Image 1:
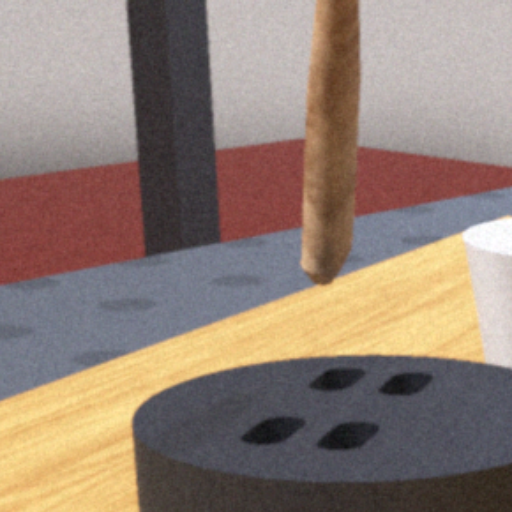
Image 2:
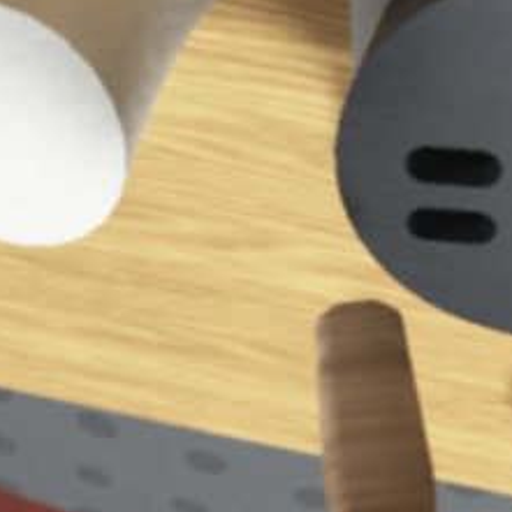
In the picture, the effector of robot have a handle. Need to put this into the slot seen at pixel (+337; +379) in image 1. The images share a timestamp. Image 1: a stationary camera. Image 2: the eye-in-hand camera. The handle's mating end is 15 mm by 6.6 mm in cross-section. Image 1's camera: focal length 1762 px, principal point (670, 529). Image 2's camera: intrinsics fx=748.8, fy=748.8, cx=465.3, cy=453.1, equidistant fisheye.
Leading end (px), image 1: (326, 274)
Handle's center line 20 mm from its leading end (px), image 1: (330, 177)
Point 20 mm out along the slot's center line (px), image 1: (333, 271)
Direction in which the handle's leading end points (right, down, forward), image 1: [-0.15, 0.79, 0.59]
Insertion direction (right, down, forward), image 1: [-0.03, 0.94, 0.34]
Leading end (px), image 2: (356, 309)
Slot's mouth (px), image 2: (451, 226)
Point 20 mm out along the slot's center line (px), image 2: (439, 306)
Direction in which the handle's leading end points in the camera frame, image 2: [-0.18, -0.73, 0.66]
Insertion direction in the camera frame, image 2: [0.09, -0.84, 0.54]
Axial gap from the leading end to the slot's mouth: 16.1 mm
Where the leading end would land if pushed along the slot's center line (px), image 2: (372, 247)
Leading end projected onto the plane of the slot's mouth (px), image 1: (329, 357)
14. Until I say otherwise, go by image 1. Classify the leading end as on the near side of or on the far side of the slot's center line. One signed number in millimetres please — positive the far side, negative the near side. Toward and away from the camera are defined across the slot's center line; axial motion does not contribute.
+15.7
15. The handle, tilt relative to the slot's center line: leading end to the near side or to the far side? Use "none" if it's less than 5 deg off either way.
Far side
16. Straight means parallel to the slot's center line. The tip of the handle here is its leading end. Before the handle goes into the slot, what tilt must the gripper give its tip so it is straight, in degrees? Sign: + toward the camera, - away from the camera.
+17°
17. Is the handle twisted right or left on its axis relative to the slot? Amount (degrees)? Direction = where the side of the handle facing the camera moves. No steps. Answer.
0 deg
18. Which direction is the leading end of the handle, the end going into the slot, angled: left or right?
left
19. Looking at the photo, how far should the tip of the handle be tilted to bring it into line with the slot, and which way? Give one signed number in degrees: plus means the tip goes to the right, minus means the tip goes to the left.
4°
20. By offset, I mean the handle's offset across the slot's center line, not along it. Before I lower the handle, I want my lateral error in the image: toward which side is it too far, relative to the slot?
The left.
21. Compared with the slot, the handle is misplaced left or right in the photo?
Left
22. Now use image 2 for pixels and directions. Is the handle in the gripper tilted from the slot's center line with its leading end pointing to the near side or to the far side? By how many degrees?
12 deg to the far side
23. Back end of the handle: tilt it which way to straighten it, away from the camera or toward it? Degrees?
Away from the camera, 12°
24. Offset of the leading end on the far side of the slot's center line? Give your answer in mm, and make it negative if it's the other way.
+8.7
